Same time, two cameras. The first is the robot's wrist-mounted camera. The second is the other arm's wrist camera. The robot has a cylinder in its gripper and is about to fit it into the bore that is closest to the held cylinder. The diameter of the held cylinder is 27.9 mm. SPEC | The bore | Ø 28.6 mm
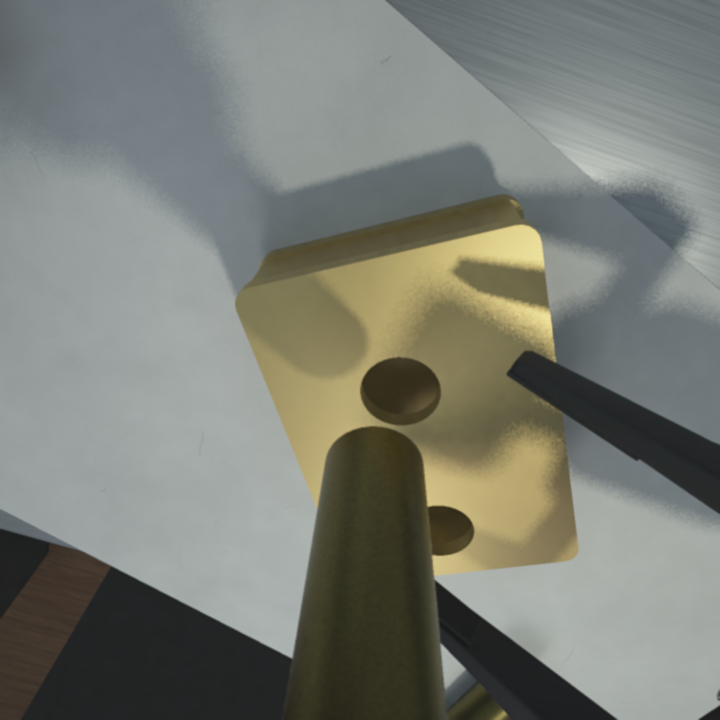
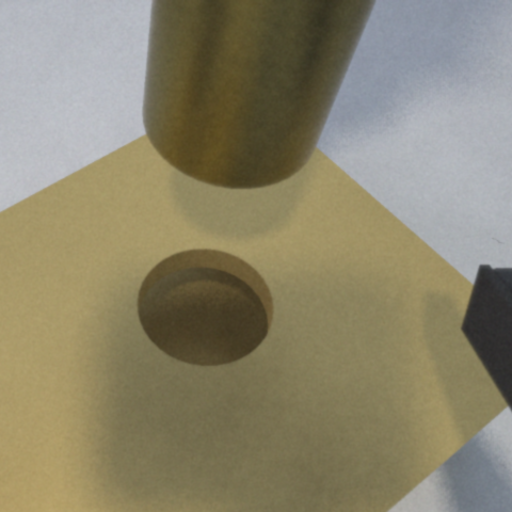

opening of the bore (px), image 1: [400, 392]
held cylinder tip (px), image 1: [374, 467]
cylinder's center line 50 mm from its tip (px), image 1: [368, 619]
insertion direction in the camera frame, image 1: [0.09, -0.49, 0.86]
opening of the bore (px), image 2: [205, 304]
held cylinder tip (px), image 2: [230, 118]
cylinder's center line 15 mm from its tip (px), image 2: [250, 39]
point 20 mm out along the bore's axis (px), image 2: [213, 248]
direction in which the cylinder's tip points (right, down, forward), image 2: [-0.10, 0.47, 0.88]
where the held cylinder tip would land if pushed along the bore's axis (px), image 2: [207, 276]
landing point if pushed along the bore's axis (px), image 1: [383, 383]

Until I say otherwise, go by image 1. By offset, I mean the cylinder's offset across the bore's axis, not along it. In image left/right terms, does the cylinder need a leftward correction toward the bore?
No

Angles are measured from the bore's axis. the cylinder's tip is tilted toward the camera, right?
no

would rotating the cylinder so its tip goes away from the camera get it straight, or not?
no

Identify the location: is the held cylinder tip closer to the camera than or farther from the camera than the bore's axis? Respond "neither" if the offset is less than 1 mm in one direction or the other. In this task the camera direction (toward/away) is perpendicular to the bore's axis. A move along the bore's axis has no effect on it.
closer

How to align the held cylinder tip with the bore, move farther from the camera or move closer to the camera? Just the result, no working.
farther

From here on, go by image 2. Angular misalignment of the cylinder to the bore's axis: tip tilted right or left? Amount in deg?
left, 4 degrees

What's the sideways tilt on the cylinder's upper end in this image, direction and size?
Right, 4°
